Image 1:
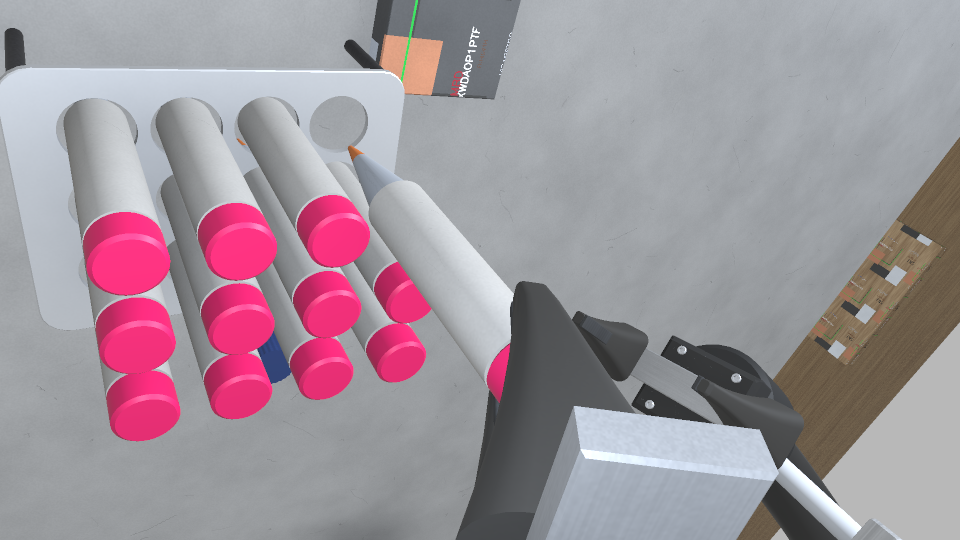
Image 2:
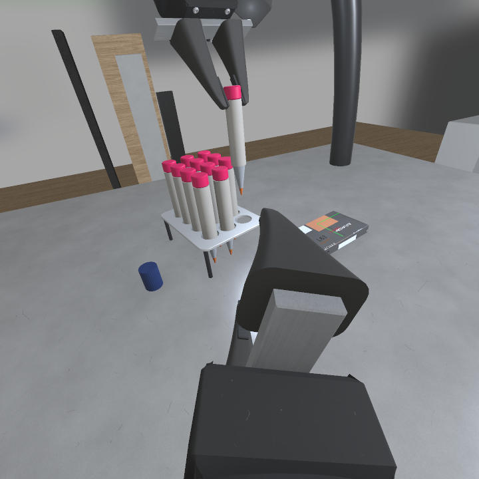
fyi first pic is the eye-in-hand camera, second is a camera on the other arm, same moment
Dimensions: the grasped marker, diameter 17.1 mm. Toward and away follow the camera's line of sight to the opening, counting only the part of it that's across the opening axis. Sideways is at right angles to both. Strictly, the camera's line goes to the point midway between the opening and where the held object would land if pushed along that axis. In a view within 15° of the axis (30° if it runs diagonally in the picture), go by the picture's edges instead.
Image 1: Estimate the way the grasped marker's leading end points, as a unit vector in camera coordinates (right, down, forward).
[-0.48, -0.56, 0.68]
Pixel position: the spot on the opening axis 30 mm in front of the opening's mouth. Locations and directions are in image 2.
(241, 197)
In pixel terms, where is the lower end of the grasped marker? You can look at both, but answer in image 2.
(241, 194)
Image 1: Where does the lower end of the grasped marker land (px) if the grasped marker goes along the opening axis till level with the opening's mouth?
(320, 110)
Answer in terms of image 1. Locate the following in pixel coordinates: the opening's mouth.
(339, 125)
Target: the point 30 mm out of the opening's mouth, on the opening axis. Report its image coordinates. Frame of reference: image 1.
(370, 164)
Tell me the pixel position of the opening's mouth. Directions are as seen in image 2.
(243, 219)
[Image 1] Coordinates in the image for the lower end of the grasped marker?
(350, 147)
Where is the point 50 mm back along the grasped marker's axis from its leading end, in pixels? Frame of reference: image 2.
(237, 153)
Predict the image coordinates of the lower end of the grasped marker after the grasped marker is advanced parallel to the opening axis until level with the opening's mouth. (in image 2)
(243, 215)
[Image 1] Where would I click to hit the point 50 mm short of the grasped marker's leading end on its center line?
(416, 231)
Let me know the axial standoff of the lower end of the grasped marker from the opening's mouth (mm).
29 mm
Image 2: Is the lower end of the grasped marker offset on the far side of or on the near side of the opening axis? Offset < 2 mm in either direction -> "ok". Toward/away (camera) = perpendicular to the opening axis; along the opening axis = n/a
far side
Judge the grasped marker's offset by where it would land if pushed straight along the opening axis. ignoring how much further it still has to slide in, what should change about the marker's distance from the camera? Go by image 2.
make it closer
